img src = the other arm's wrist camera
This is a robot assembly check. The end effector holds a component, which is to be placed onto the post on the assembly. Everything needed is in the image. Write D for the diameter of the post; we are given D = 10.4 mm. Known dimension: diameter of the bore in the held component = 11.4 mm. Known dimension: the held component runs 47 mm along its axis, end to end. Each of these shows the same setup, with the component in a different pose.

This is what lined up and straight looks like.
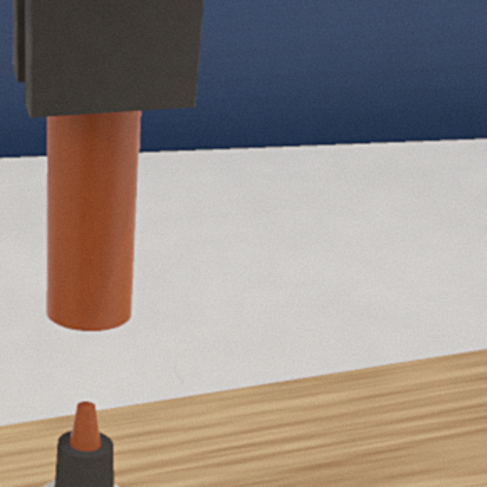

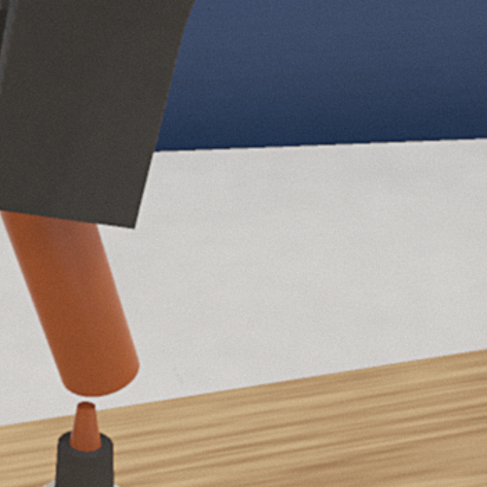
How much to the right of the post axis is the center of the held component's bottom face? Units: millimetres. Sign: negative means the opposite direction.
2.1

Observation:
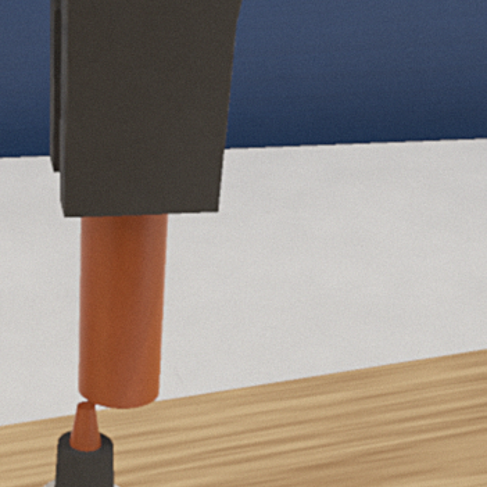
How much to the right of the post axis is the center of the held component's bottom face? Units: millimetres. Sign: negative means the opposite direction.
5.1

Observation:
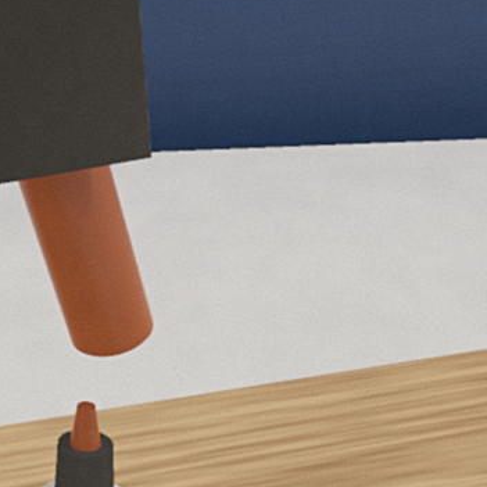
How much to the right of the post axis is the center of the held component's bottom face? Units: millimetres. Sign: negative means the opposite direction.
3.8
